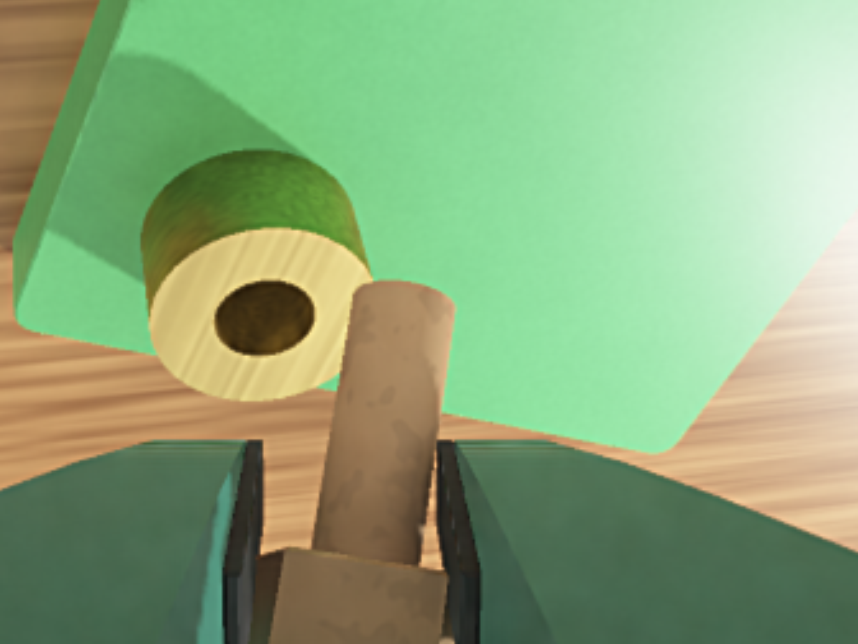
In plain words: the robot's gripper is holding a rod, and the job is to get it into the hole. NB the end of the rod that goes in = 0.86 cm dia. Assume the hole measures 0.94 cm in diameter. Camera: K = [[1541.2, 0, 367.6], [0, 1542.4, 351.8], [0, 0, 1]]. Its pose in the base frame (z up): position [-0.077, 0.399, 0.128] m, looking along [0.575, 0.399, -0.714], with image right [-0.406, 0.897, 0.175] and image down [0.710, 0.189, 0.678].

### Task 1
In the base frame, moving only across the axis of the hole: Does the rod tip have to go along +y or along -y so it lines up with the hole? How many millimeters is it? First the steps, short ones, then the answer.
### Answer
Move right ≈ -12.1 mm, along [-0.55, 0.84, 0.00]
Move to the far side ≈ 8.1 mm, along [0.84, 0.55, 0.00]
y: -12.1 × 0.84 + 8.1 × 0.55 = -5.7 mm
Final answer: 5.7 mm -y
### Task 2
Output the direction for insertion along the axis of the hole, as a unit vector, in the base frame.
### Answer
[0.00, 0.00, -1.00]
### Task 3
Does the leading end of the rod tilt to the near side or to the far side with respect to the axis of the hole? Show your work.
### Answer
If it were straight, the rod would be seen about 43° from end-on
It's seen about 66° from end-on
Its tail end leans 66 - 43 = 23° to the far side, so its leading end points to the near side
Final answer: Near side
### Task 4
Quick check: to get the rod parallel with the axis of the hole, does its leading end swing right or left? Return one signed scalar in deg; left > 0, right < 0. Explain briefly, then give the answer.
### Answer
Leading end at (404, 303)
20 mm back along its center line: (368, 533)
If it were straight, that would be at (456, 480)
The difference has a component of 95.1 px left
At about 13.15 px/mm, that's 95.1 / 13.15 = 7.2 mm
Its tail end leans asin(7.2 / 20) = 21° that way, so its leading end points right
Final answer: 21
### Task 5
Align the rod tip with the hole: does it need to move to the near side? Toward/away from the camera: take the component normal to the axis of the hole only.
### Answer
No
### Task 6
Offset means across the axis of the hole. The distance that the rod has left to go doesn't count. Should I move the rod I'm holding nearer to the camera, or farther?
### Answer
I should move it farther.
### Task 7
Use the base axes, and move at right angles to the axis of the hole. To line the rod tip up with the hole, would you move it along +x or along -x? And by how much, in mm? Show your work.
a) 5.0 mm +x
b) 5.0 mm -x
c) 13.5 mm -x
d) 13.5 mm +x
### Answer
Move right ≈ -12.1 mm, along [-0.55, 0.84, 0.00]
Move to the far side ≈ 8.1 mm, along [0.84, 0.55, 0.00]
x: -12.1 × -0.55 + 8.1 × 0.84 = 13.5 mm
Final answer: d
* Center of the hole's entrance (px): (264, 319)
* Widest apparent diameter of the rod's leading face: 103 px
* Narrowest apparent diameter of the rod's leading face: 43 px
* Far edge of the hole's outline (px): (275, 354)
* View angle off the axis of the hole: 42°
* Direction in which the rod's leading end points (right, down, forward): [0.15, -0.91, 0.38]
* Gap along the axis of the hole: 10.9 mm
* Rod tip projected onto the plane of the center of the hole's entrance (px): (380, 222)
